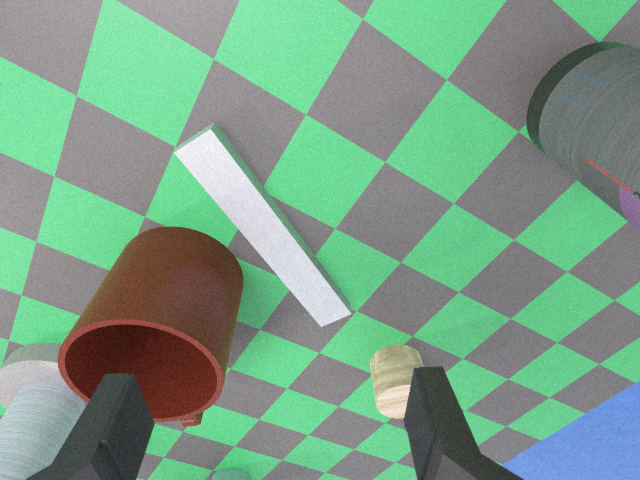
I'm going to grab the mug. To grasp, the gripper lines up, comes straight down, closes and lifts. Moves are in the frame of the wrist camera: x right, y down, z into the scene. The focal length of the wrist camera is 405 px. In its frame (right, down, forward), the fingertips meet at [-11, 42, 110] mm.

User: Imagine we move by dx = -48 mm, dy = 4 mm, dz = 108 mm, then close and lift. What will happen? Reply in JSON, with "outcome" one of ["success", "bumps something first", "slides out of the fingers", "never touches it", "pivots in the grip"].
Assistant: {"outcome": "success"}

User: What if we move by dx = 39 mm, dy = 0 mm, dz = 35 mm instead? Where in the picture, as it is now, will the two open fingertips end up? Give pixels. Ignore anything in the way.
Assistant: [297, 361] and [496, 356]
